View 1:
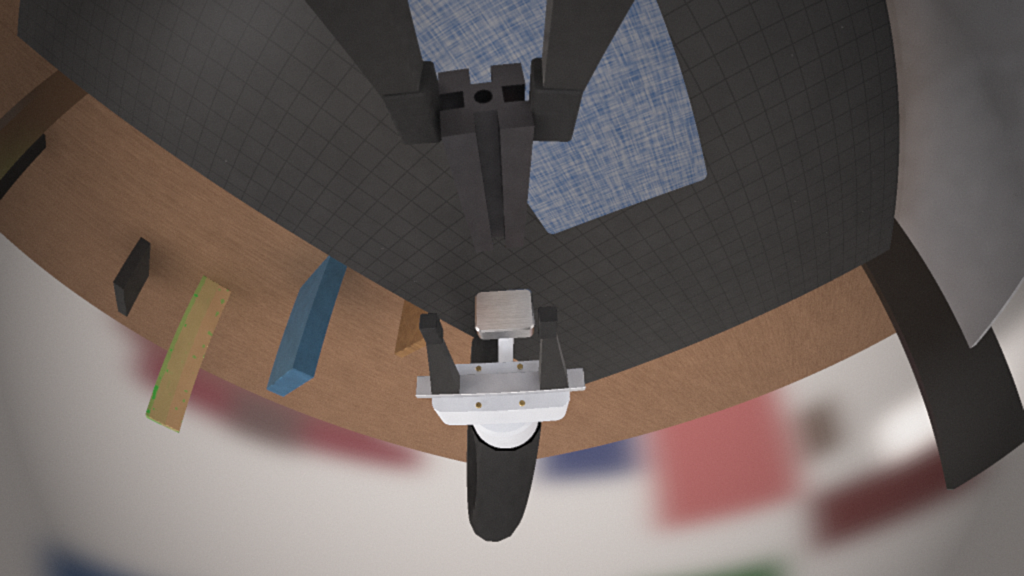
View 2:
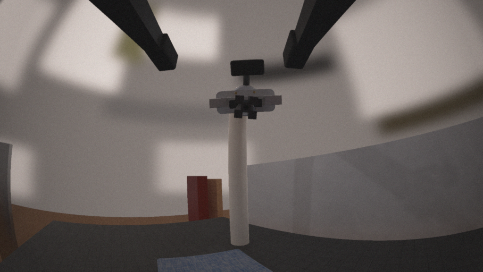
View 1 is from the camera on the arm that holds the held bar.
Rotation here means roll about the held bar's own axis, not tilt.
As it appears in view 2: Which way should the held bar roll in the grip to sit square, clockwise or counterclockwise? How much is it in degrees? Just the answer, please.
8 deg counterclockwise

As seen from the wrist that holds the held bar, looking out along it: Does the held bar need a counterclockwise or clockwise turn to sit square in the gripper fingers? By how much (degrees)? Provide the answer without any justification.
8 deg clockwise

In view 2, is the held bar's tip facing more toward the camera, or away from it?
Toward
